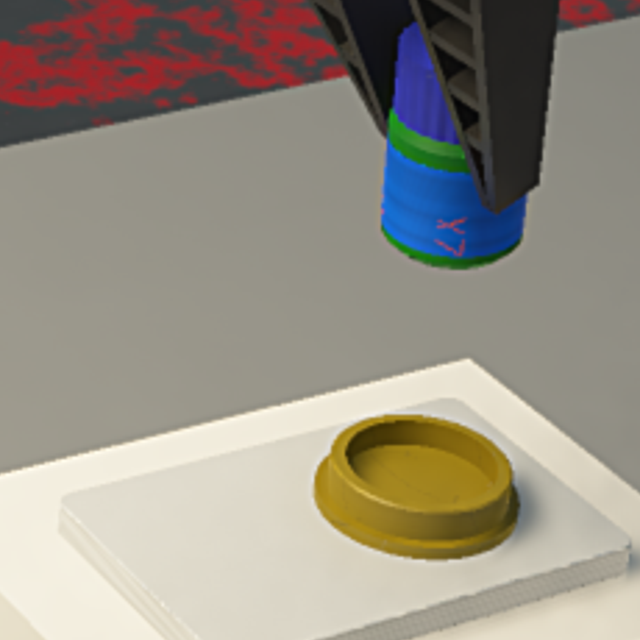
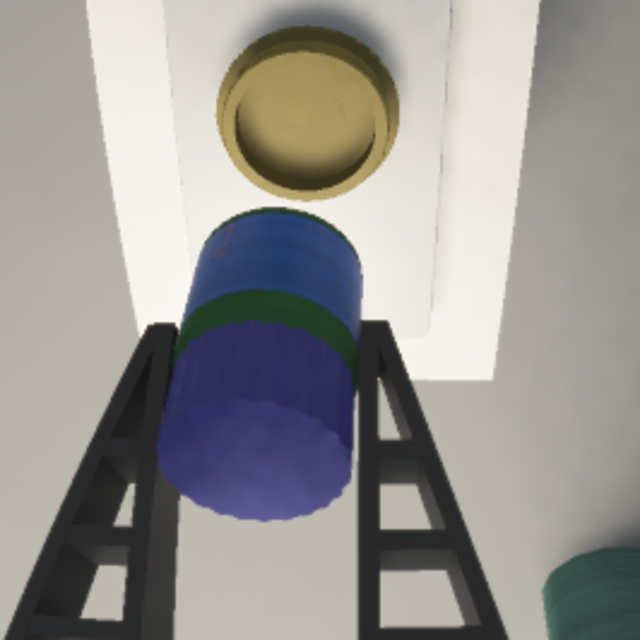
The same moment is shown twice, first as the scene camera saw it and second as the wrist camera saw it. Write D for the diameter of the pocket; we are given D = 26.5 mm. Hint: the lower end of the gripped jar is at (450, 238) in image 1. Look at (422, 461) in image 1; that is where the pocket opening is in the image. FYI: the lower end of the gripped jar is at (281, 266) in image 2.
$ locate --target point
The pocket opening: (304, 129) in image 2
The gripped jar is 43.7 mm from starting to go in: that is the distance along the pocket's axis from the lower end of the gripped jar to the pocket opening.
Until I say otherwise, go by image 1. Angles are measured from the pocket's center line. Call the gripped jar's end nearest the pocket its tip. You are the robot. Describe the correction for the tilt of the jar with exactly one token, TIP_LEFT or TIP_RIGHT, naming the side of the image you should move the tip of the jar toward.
TIP_LEFT
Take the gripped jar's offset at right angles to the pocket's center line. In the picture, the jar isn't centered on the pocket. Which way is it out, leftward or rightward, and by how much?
Leftward, 1.2 mm
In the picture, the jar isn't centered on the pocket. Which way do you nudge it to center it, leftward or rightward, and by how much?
Rightward, 1.2 mm
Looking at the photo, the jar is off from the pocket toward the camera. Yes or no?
Yes
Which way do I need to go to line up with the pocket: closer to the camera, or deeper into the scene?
Deeper into the scene.
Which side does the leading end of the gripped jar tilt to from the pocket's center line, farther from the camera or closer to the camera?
Farther
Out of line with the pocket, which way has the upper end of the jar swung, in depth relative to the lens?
Toward the lens
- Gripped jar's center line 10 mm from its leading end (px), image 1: (455, 186)
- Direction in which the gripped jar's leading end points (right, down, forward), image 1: [-0.07, 0.87, 0.50]
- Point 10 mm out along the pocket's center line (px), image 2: (299, 152)
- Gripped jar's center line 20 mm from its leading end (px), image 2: (266, 365)
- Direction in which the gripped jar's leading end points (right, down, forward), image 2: [-0.02, -0.71, 0.70]
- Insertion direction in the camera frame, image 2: [-0.02, -0.65, 0.76]
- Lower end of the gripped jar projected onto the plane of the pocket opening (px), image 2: (305, 138)
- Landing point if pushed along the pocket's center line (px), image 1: (414, 464)
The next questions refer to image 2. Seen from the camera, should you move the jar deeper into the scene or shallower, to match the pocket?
Shallower
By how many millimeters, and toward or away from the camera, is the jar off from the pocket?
1.7 mm away from the camera.
